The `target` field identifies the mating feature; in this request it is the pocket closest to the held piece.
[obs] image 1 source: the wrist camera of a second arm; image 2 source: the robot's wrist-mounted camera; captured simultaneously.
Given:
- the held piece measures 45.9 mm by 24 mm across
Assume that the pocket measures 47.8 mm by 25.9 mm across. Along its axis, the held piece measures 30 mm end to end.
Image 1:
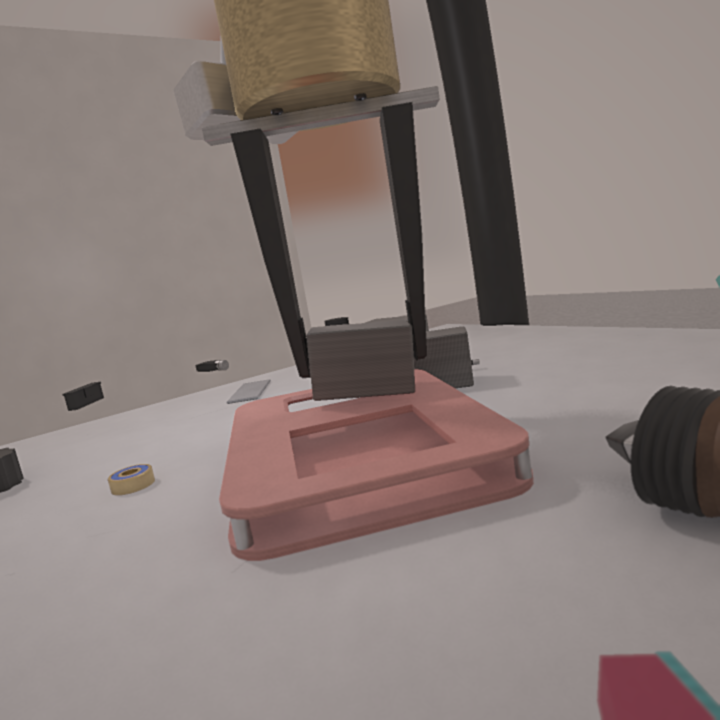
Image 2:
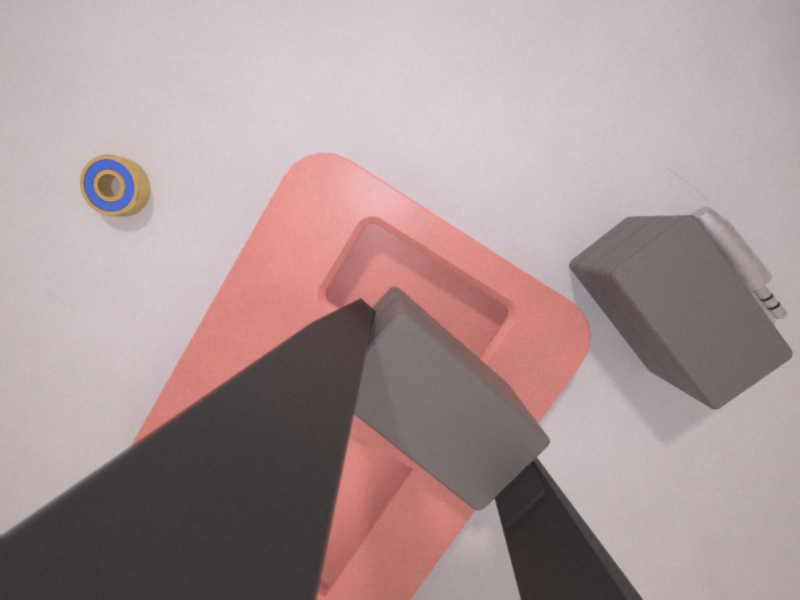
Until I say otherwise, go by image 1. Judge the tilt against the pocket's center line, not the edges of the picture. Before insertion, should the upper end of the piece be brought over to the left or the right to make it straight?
left
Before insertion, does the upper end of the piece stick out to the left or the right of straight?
right
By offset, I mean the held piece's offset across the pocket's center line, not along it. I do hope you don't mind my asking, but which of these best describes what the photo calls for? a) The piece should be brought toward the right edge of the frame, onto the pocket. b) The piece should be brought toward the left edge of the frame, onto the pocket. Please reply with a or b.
b
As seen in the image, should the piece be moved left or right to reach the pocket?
Left
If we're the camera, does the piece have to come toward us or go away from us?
away from us
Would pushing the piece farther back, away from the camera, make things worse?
No
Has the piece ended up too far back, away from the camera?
No
